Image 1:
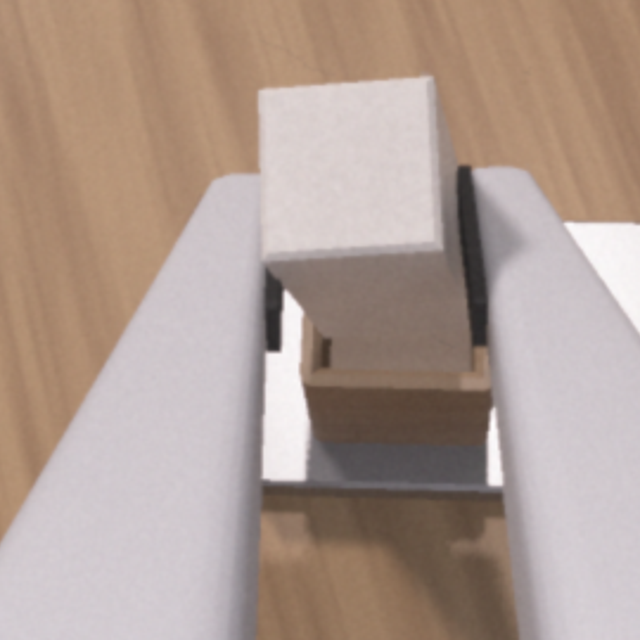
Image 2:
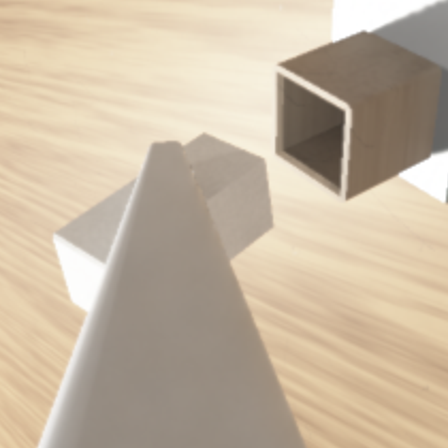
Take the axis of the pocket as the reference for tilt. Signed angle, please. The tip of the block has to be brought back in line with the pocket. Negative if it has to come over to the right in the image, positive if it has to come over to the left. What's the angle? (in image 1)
6°
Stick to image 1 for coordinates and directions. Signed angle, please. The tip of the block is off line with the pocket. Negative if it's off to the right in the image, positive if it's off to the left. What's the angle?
-6°
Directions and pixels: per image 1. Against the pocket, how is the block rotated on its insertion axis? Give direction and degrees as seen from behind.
Anticlockwise 3°
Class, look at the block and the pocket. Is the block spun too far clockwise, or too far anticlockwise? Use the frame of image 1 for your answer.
anticlockwise
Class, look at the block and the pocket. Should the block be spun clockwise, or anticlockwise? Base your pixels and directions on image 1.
clockwise
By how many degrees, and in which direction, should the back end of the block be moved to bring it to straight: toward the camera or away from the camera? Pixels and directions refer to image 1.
8°, away from the camera
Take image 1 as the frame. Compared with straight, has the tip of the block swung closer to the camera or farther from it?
farther
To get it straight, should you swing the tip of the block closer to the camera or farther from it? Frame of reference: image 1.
closer
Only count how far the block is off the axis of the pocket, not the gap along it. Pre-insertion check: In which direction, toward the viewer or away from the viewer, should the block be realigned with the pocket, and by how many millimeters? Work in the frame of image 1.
Away from the viewer, 3 mm
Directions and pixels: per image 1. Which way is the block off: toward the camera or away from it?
Toward the camera, 3 mm.
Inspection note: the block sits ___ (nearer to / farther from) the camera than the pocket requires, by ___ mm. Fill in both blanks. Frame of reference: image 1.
Nearer to, 3 mm
